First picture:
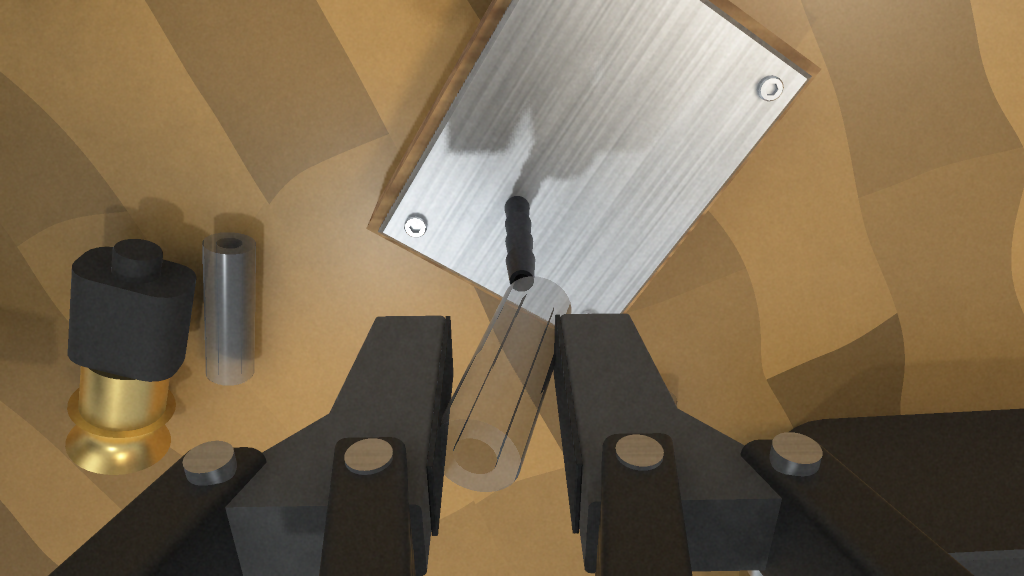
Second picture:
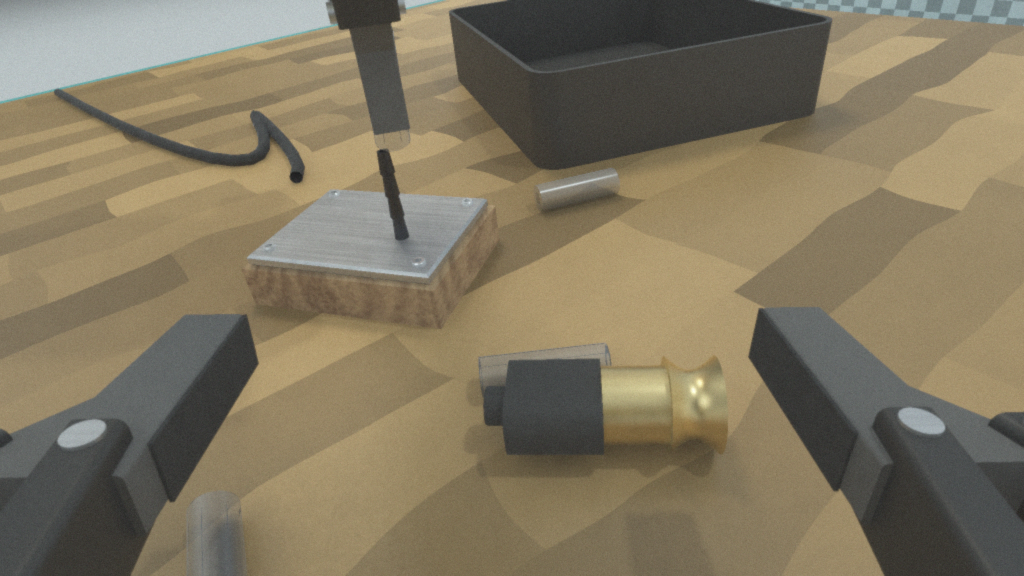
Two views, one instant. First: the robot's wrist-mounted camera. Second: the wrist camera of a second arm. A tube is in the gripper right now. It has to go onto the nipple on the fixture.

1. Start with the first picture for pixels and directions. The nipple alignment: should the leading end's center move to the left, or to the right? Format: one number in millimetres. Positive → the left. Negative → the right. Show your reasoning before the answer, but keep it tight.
Leading end at (537, 306), nipple at (521, 280)
Gap along the axis ≈ 1.4 mm
Pushed straight on, it lands at (536, 301)
Its miss has a component of 13.3 px to the right
Scale that way ≈ 6.54 px/mm
Offset = 13.3 / 6.54 = 2.0 mm
Answer: 2.0
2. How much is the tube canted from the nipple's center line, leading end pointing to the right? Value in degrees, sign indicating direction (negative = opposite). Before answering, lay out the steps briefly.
Leading end at (537, 306)
30 mm back along its center line: (484, 434)
If it were straight, that would be at (550, 435)
The difference has a component of 66.0 px to the left
At about 8.63 px/mm, that's 66.0 / 8.63 = 7.6 mm
Its rear end leans asin(7.6 / 30) = 15° that way, so its leading end points to the right
Answer: 15
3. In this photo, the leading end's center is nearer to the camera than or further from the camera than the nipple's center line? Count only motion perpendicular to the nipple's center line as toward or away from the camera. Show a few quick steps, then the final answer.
The first picture: leading end at (537, 306), nipple at (521, 280)
The second picture: leading end at (393, 141), nipple at (382, 150)
Let g be the gap along the axis, d the offset away from the first picture's camera, and s the offset to the right in the first picture
s ≈ 2.0 mm
In the first picture it looks 4.0 mm out along the axis: 0.46 g + 0.89 d - 0.02 s = 4.0
In the second picture it looks 2.1 mm out along the axis: 0.94 g + 0.02 d + 0.34 s = 2.1
Solving: g = 1.4 mm, d = 3.8 mm
Answer: Further
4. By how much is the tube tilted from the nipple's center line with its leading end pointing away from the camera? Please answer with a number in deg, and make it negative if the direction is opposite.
0
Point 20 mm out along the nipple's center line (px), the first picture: (526, 353)
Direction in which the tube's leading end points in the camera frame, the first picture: [0.24, -0.48, 0.85]
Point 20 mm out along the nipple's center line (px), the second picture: (367, 83)
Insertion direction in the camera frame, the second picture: [0.09, 0.82, 0.57]
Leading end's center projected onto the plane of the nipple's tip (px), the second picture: (394, 146)
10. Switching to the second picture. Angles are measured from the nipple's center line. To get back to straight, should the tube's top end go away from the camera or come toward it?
Away
